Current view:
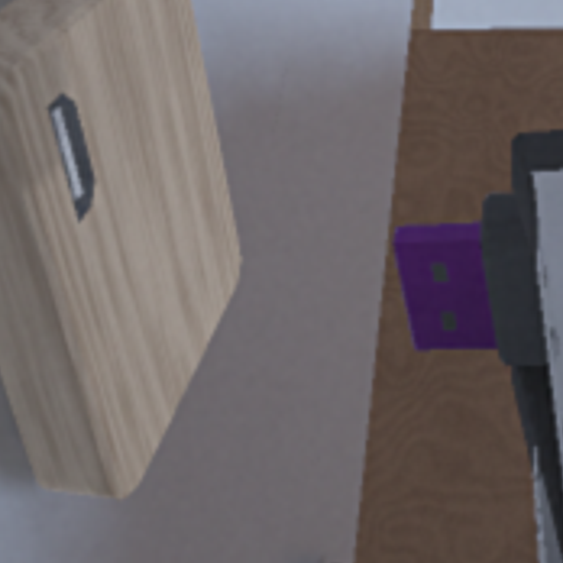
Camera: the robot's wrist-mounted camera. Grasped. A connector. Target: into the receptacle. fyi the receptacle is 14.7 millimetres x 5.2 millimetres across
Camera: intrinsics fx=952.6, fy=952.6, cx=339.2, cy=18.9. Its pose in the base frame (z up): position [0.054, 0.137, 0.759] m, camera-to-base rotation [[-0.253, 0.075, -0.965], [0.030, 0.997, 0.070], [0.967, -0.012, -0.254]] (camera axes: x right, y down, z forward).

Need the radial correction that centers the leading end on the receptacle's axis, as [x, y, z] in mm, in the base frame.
[2.8, -13.3, 0.0]

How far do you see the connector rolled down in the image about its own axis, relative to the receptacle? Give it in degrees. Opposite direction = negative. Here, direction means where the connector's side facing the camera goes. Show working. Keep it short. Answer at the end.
Across its leading end, its midline runs from (393, 228) to (416, 334)
Matched to the receptacle, that would run from (394, 227) to (415, 336)
So it's rolled about 1° down in the image
Final answer: 1

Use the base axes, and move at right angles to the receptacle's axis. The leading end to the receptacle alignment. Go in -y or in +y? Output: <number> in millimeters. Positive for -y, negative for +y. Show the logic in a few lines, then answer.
Move down in the image ≈ -12.0 mm, along [0.28, 0.96, 0.00]
Move away from the camera ≈ -6.5 mm, along [-0.96, 0.28, 0.00]
y: -12.0 × 0.96 + -6.5 × 0.28 = -13.3 mm
Final answer: 13.3

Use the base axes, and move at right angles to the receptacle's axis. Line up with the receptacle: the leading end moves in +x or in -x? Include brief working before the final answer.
Move down in the image ≈ -12.0 mm, along [0.28, 0.96, 0.00]
Move away from the camera ≈ -6.5 mm, along [-0.96, 0.28, 0.00]
x: -12.0 × 0.28 + -6.5 × -0.96 = 2.9 mm
Final answer: +x

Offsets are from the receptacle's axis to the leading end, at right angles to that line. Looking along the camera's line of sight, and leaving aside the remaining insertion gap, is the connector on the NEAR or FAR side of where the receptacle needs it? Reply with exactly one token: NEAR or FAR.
FAR

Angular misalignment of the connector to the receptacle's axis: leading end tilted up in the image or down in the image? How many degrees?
Down, 5°

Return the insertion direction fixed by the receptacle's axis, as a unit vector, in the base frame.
[0.00, 0.00, -1.00]

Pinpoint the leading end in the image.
(405, 283)

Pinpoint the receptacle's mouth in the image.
(74, 153)

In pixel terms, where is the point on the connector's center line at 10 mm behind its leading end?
(502, 280)

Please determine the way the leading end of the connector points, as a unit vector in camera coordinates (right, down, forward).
[-0.97, 0.10, 0.24]

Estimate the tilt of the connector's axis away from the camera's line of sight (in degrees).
79°

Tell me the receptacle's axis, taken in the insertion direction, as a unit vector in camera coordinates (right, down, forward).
[-0.97, 0.01, 0.25]

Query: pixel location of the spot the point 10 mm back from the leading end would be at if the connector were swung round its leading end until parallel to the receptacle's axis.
(502, 289)

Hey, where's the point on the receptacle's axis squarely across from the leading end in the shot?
(396, 162)

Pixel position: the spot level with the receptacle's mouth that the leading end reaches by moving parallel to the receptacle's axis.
(93, 264)
